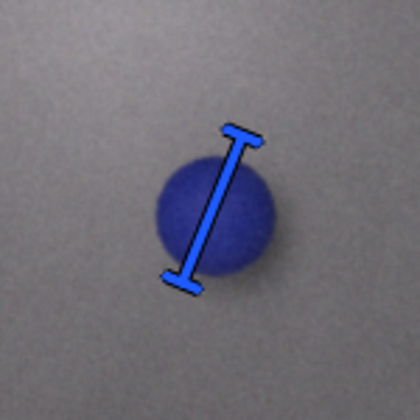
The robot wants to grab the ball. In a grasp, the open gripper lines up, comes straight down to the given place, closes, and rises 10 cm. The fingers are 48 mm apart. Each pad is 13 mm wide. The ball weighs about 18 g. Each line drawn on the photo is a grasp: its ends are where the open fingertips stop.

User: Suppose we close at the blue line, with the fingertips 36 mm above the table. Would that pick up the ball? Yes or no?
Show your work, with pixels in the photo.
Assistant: Open fingertips: (182, 282) and (242, 135)
Way in: clear.
The fingers overlap it by 2 mm from their tips.
They meet a corner or a slope.
That's too steep for friction to hold.
Answer: No
